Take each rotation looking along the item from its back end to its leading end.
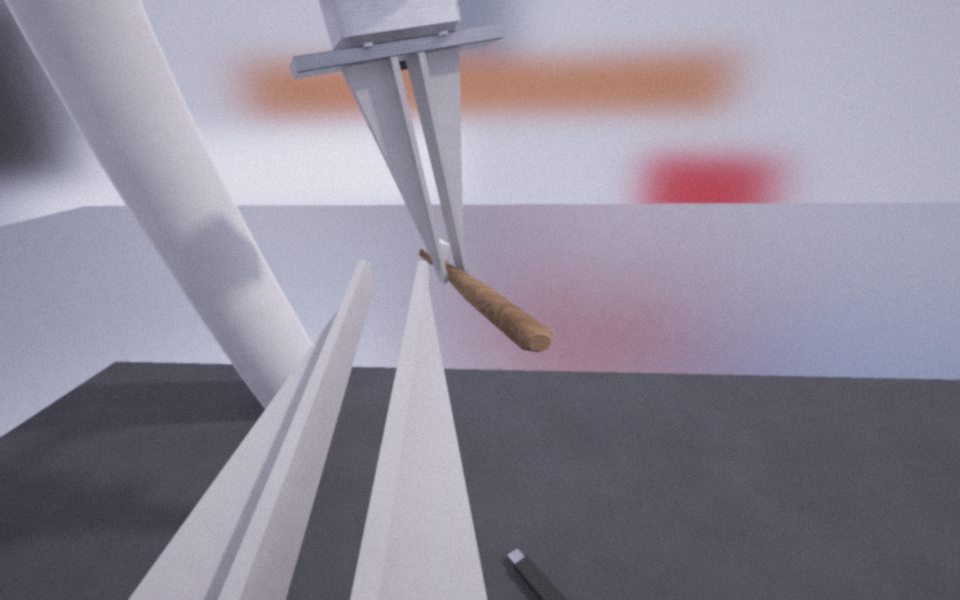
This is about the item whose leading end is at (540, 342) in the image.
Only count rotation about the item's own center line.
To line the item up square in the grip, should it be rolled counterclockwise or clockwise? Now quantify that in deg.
29° clockwise
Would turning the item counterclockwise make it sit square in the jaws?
No
